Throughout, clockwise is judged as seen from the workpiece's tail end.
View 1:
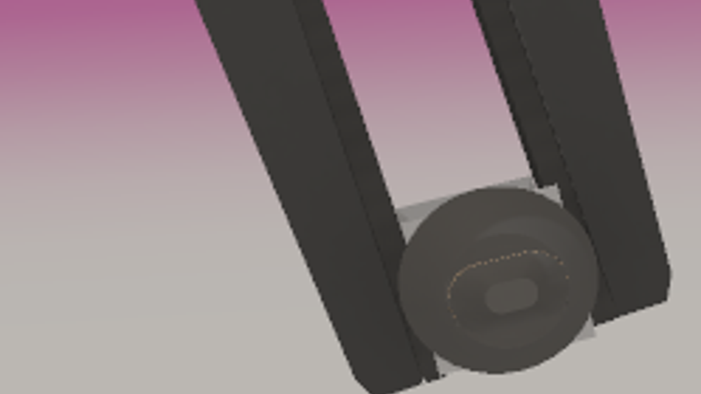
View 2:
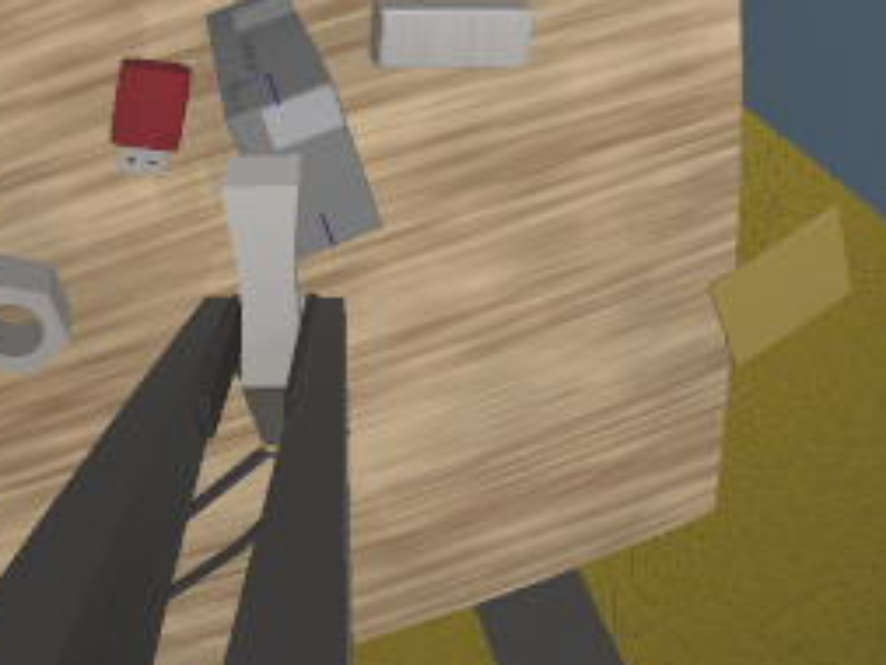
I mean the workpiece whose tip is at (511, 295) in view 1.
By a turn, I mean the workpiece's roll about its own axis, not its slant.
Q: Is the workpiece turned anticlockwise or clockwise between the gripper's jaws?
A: anticlockwise
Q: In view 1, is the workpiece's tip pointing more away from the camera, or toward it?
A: toward
